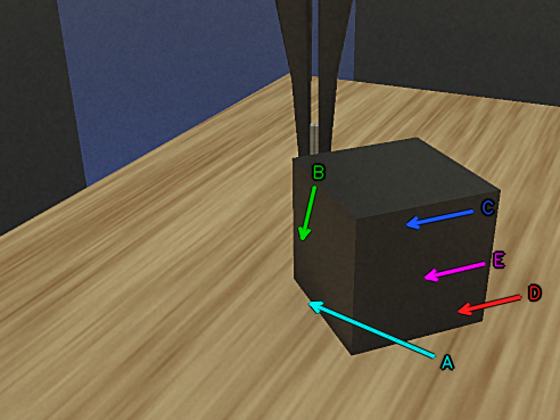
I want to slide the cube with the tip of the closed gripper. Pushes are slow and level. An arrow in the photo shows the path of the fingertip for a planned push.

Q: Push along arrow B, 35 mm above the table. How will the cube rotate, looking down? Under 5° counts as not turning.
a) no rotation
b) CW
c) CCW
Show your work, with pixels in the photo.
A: The push goes from (314, 187) to (302, 238).
In the photo, it goes mostly down.
The center of mass is at (386, 238). Projected to the push's height, it's at (386, 232).
The push's line passes left of the center of mass.
Pushing down, left of the center of mass, turns it counterclockwise.
Answer: c
